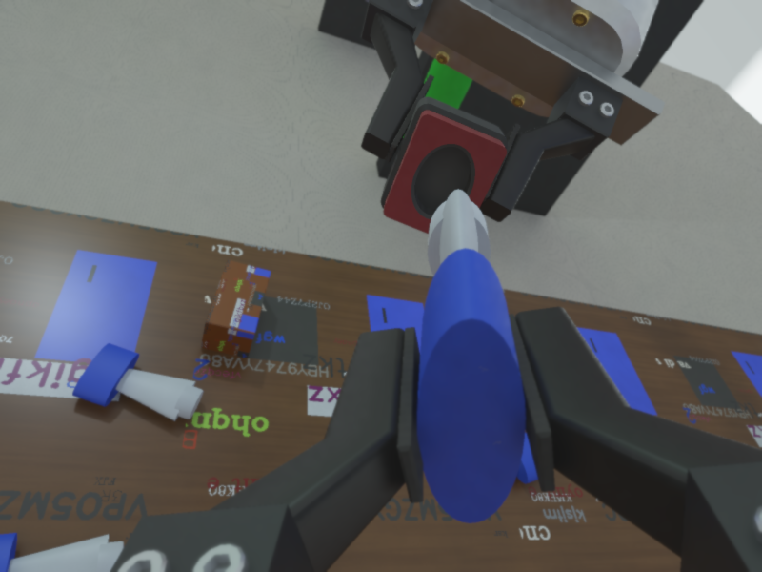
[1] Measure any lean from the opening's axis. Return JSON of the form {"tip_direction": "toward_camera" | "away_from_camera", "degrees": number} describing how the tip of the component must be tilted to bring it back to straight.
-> {"tip_direction": "away_from_camera", "degrees": 3.5}

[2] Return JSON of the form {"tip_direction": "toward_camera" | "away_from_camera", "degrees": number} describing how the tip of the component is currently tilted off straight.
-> {"tip_direction": "toward_camera", "degrees": 3.5}

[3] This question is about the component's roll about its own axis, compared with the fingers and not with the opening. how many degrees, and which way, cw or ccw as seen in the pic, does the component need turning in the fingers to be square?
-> 6.8° ccw

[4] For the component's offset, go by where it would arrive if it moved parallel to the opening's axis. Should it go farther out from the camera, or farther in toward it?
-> Farther in toward the camera, 5.0 mm.

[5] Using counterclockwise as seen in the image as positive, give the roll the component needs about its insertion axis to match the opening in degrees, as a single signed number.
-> -25.4

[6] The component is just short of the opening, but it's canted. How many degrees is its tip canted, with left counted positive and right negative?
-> -1.6°

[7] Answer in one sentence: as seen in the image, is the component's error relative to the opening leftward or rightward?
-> Its error is rightward.

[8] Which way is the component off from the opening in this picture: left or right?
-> right

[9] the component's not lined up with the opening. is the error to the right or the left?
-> to the right
